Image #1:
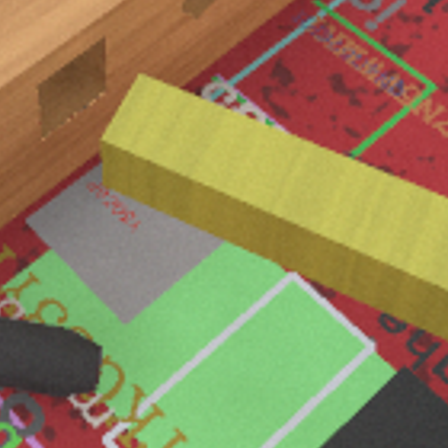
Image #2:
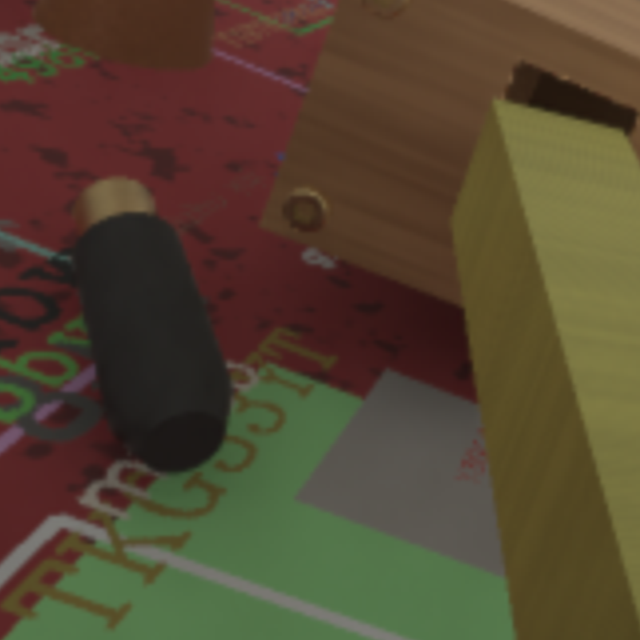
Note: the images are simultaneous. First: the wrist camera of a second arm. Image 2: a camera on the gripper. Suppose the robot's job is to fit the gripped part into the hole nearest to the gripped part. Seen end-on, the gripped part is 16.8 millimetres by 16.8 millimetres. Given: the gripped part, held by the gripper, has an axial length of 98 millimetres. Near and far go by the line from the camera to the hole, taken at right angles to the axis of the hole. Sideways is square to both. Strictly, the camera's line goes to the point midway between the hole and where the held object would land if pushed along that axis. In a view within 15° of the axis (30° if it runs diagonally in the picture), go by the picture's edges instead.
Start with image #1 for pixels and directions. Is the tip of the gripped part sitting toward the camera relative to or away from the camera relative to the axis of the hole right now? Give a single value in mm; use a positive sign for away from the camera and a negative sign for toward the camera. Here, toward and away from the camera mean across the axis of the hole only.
-0.1

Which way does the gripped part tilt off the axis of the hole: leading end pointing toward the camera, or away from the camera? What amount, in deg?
10 deg toward

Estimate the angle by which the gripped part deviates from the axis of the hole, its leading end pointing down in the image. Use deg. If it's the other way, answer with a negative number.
18

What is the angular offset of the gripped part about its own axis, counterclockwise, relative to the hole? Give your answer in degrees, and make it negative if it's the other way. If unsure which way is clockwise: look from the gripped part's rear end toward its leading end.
3
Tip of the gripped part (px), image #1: (121, 129)
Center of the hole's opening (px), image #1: (73, 88)
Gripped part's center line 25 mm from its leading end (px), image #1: (241, 180)
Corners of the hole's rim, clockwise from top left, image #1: (38, 85), (104, 37), (106, 91), (43, 139)
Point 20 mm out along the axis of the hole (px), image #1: (143, 149)
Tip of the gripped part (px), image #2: (537, 175)
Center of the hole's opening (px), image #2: (556, 144)
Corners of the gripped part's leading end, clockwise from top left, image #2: (492, 98), (623, 131), (579, 246), (450, 220)
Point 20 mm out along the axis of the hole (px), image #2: (527, 191)
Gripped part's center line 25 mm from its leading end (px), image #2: (571, 279)
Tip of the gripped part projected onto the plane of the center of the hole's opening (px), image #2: (556, 144)
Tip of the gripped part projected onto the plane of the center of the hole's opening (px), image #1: (73, 88)

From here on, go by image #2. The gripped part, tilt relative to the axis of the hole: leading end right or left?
Left

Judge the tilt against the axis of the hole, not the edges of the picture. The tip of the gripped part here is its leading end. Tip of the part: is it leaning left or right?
Left.
